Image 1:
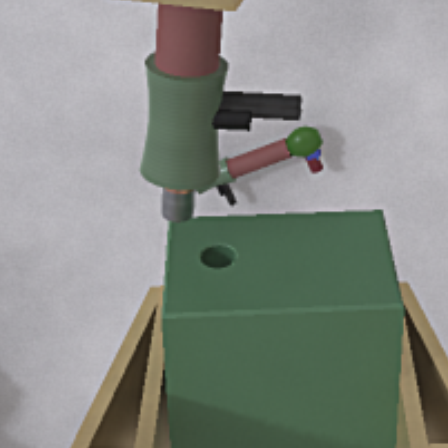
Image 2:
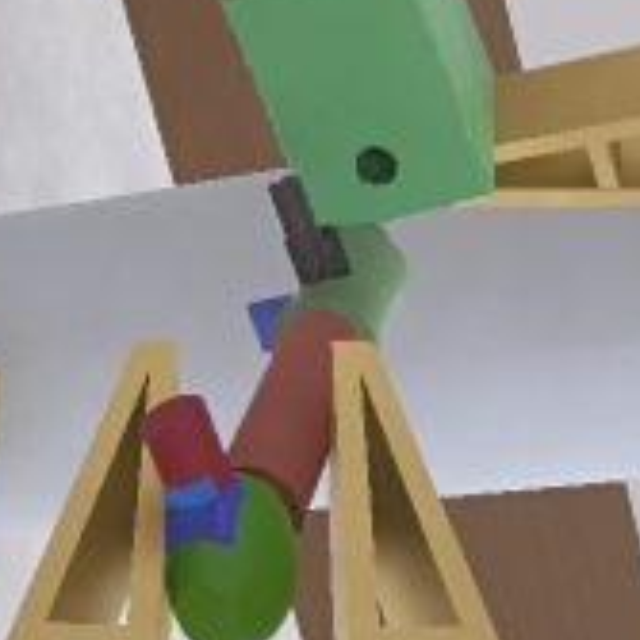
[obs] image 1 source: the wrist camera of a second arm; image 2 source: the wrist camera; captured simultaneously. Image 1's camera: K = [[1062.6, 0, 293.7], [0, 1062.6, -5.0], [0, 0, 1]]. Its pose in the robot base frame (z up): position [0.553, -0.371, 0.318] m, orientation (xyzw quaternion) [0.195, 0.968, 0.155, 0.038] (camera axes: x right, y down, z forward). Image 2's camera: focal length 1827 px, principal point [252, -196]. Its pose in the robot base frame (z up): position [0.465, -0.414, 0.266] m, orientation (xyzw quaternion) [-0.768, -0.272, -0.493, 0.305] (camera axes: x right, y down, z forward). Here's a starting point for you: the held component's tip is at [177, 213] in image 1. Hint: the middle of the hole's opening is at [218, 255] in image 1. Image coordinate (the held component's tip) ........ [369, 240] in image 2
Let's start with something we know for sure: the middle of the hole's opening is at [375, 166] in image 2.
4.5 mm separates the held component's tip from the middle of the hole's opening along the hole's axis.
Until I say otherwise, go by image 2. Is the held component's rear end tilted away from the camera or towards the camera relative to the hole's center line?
Towards
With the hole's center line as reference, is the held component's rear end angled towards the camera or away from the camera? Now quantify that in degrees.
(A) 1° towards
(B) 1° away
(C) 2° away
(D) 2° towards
D
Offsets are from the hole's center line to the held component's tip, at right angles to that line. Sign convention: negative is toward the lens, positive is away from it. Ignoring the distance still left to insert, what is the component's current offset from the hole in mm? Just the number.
4.6
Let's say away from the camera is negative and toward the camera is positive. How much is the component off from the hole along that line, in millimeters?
-4.6 mm
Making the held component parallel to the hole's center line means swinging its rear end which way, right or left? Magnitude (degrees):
8° right
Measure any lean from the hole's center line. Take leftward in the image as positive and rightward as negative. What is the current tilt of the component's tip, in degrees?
-8°
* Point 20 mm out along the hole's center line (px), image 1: [211, 98]
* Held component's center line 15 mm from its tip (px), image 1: [185, 88]
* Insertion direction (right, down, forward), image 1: [0.00, 0.90, 0.44]
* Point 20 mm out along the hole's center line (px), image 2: [358, 294]
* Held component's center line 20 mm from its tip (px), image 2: [316, 364]
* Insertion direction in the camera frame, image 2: [0.13, -0.30, 0.94]
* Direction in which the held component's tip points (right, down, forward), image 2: [0.26, -0.24, 0.93]
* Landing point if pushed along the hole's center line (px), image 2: [373, 213]
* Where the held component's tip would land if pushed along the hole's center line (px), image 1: [179, 246]
